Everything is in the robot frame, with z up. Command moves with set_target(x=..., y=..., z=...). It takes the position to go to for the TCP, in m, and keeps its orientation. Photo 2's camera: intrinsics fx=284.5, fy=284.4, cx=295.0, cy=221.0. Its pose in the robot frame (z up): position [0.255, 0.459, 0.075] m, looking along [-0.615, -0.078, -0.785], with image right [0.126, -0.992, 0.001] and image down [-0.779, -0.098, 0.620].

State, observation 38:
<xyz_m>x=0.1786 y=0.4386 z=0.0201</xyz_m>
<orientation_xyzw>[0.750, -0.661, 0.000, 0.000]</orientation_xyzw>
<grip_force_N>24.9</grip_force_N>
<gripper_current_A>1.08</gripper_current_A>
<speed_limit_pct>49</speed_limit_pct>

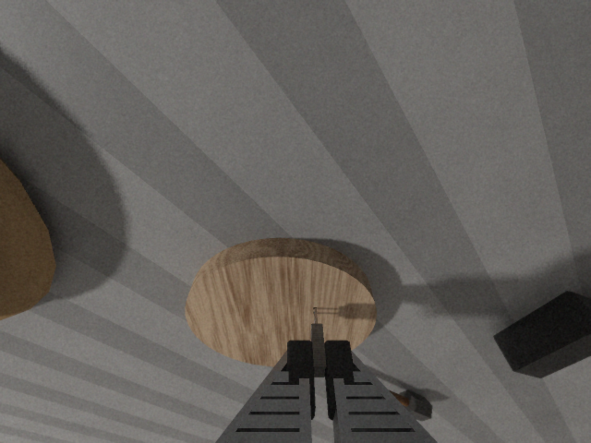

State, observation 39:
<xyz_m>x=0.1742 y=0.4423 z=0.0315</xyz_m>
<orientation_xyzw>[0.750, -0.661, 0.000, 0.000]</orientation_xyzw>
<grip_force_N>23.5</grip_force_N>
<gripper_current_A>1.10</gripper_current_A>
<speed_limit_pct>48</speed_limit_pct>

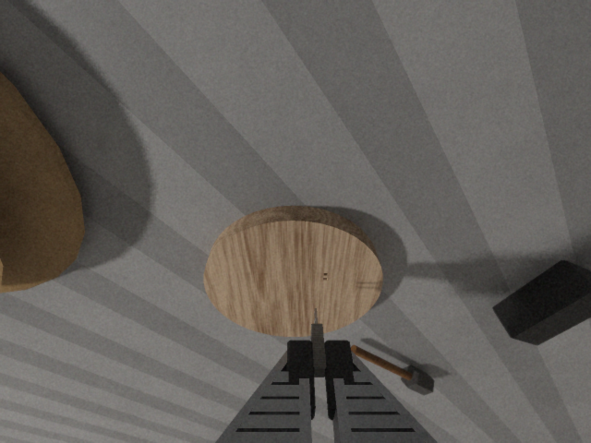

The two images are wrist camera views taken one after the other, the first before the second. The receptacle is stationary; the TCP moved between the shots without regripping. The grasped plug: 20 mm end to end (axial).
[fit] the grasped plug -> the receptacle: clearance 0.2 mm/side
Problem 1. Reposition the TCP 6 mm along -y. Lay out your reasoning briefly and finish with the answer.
Now at x=0.1742 y=0.4423 z=0.0315
Move by x=0.0000 y=-0.0060 z=0.0000
x: 0.1742 + 0.0000 = 0.1742
y: 0.4423 - 0.0060 = 0.4363
z: 0.0315 + 0.0000 = 0.0315
Final answer: set_target(x=0.1742, y=0.4363, z=0.0315)
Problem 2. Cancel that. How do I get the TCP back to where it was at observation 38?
set_target(x=0.1786, y=0.4386, z=0.0201)
